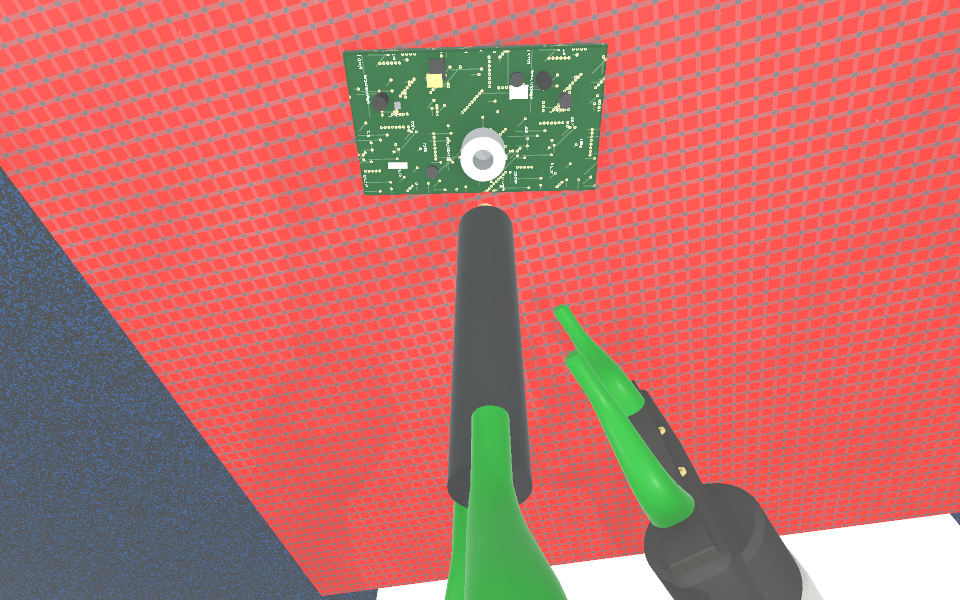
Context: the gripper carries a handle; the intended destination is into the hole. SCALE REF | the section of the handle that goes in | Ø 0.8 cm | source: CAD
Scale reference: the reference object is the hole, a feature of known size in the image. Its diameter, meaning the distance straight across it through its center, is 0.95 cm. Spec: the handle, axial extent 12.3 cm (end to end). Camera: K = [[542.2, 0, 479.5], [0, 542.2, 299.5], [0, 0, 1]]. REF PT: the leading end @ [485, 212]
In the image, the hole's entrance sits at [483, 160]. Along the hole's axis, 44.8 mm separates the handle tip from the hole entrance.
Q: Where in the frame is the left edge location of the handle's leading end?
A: [475, 212]
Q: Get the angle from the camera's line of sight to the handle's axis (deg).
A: 28
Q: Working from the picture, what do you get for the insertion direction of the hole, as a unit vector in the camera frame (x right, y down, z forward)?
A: [0.01, -0.55, 0.84]
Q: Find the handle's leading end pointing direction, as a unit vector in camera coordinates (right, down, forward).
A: [0.00, -0.60, 0.80]
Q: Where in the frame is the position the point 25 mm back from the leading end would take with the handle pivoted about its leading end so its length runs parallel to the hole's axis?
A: [485, 241]
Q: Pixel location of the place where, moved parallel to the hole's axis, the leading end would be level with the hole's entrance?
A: [485, 172]
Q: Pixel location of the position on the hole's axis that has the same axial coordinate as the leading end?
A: [482, 198]
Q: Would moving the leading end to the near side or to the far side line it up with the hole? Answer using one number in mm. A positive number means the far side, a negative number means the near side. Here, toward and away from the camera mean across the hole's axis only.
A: -6
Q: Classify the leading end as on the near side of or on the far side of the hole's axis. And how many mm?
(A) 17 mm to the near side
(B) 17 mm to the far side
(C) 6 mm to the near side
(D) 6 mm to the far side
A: D
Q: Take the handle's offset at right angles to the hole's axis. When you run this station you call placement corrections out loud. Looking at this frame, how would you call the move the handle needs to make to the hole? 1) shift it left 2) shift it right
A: 1
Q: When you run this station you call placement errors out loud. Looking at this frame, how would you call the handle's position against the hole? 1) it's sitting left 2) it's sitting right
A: 2
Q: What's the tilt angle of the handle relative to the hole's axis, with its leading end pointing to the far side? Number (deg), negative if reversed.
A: -4
